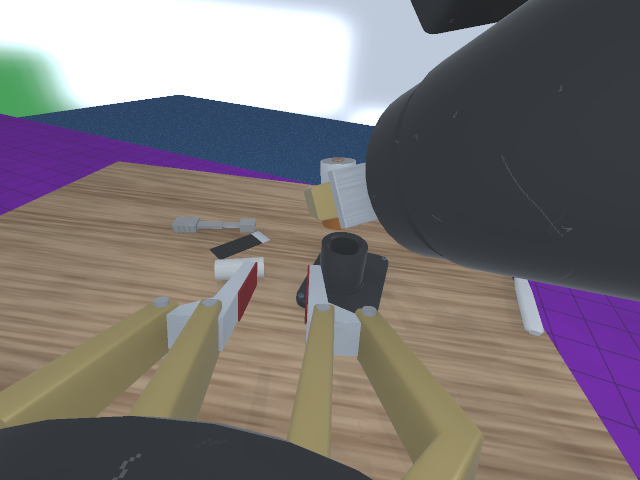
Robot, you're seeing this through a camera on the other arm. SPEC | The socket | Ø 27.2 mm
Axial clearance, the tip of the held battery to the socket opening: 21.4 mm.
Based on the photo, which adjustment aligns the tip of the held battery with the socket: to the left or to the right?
right

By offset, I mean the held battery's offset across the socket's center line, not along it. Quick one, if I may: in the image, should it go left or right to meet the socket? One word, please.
right

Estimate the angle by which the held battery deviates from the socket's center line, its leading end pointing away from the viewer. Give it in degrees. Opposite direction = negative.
-7

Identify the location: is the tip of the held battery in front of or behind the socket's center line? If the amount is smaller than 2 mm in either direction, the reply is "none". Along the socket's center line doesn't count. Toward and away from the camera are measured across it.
in front

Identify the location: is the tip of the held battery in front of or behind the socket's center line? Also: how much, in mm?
3.6 mm in front

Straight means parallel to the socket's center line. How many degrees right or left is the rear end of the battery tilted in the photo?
7° left.

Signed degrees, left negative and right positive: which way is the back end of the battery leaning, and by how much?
-7°
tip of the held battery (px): [338, 223]
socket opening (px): [344, 244]
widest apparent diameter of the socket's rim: 32 px
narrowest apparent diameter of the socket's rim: 18 px
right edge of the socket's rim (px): [360, 246]
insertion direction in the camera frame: [-0.08, 0.84, 0.53]
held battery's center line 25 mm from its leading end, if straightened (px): [341, 195]
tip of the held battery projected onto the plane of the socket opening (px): [335, 245]
